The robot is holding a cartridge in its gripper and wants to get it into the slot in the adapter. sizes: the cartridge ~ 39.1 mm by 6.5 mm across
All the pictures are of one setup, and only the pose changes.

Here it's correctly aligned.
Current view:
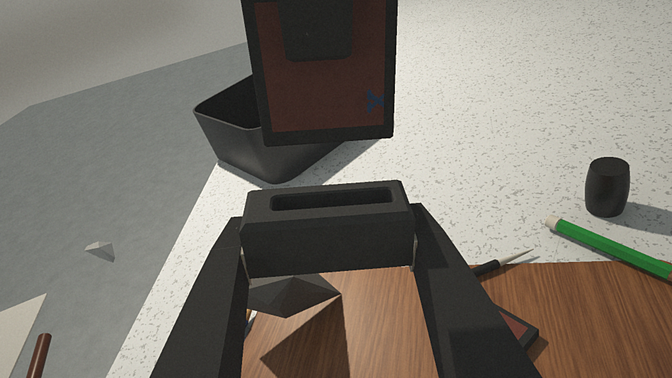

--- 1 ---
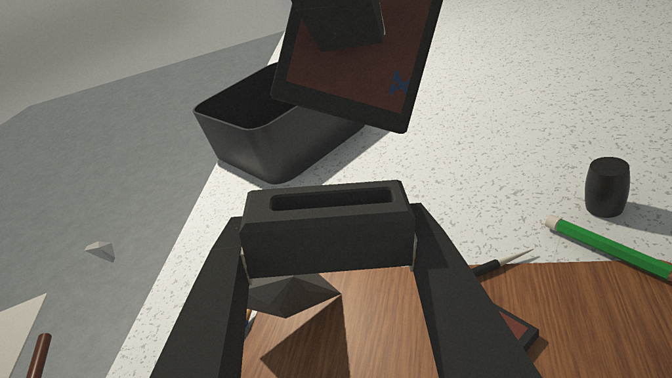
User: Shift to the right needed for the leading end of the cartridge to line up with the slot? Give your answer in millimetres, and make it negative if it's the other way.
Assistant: -3.2
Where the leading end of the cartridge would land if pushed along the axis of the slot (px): [342, 208]

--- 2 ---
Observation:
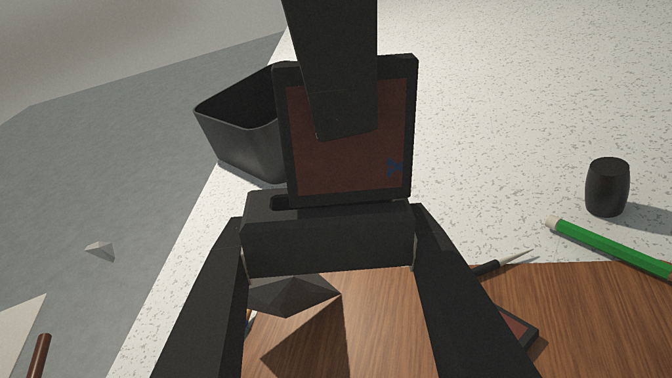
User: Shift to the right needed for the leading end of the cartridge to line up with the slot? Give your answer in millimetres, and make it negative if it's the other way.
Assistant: -5.7
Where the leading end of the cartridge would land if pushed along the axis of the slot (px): [350, 203]

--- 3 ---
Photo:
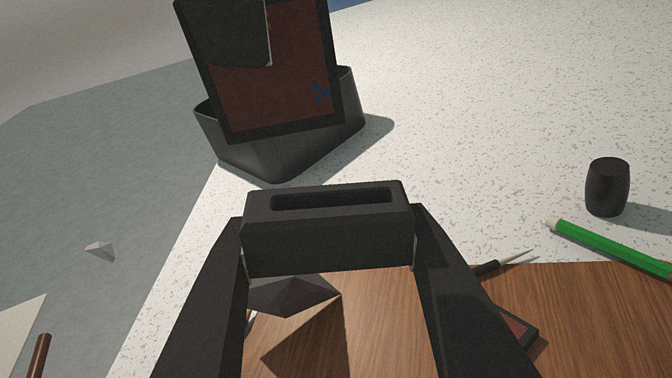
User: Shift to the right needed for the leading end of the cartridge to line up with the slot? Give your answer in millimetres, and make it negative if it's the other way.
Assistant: +13.0
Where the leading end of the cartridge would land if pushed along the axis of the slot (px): [293, 184]

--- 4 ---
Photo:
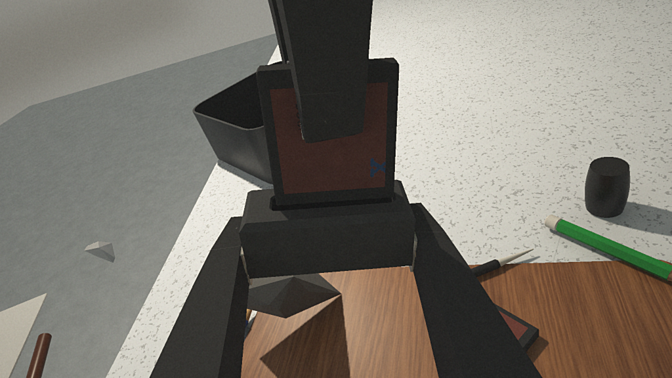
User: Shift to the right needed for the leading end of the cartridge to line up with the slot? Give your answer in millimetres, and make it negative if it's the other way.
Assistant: -0.8
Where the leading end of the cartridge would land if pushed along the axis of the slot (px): [334, 198]

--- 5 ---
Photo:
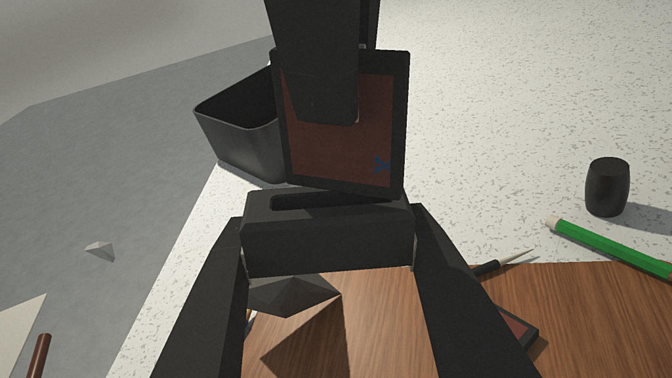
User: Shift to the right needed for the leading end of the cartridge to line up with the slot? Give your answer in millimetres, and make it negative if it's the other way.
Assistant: -3.8
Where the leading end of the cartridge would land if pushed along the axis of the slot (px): [343, 197]

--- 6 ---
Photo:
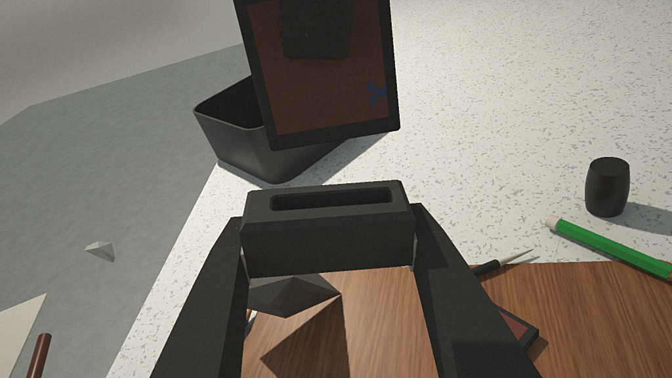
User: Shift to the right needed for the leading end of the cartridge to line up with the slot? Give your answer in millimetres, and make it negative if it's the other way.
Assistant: -2.0
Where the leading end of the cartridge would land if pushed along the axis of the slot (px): [338, 201]

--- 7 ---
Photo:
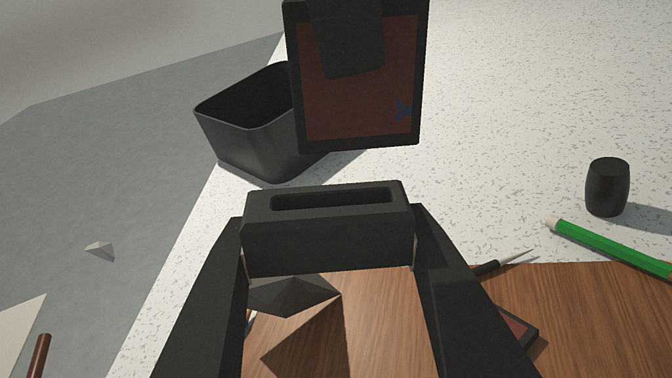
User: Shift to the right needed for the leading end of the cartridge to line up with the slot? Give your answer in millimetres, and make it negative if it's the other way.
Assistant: -9.2
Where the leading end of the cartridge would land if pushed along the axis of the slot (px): [359, 187]
